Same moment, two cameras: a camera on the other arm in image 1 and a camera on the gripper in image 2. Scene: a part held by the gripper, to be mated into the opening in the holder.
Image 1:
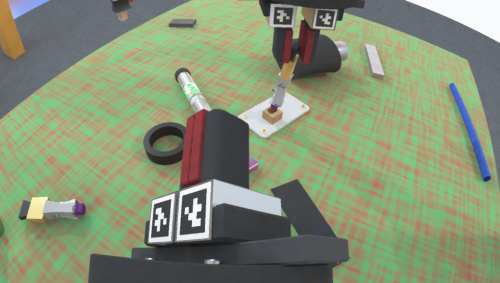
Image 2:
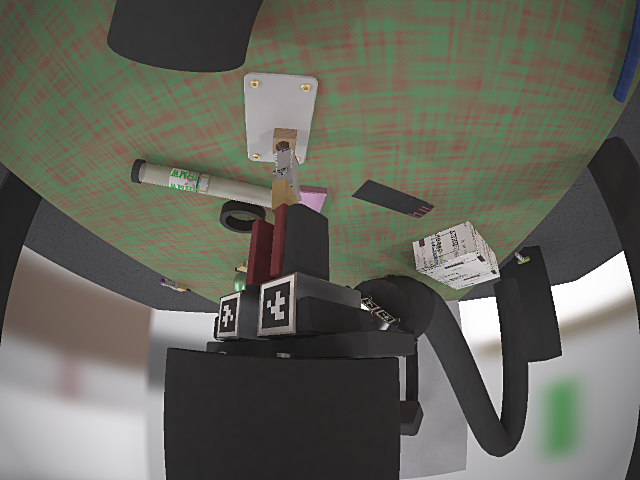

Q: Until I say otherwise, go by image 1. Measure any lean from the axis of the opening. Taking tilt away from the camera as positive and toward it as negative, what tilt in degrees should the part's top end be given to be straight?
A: -5°
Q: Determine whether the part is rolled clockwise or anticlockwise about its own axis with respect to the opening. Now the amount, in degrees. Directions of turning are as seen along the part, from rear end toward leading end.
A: Anticlockwise, 25°
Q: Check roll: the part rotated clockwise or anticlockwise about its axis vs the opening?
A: Anticlockwise
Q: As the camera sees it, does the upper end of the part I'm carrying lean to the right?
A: Yes
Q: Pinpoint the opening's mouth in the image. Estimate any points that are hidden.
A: x=272, y=110
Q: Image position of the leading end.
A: x=275, y=107
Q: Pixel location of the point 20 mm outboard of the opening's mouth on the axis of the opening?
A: x=275, y=91
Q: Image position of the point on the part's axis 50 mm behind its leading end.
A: x=293, y=54
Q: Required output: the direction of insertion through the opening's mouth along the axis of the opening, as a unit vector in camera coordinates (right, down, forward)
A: [-0.04, 0.69, 0.72]
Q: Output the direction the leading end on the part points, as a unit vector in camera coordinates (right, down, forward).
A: [-0.22, 0.72, 0.66]
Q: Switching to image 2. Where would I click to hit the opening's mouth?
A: x=284, y=147
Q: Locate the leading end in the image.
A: x=286, y=152
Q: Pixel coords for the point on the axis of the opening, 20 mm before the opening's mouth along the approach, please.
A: x=280, y=175
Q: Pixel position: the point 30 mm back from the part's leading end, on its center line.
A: x=287, y=191
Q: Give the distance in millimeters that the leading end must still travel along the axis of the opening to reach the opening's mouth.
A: 4.6 mm
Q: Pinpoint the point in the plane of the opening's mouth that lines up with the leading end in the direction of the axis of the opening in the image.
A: x=286, y=146
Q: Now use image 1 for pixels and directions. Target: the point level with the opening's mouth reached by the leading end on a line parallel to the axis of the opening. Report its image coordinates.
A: x=274, y=111
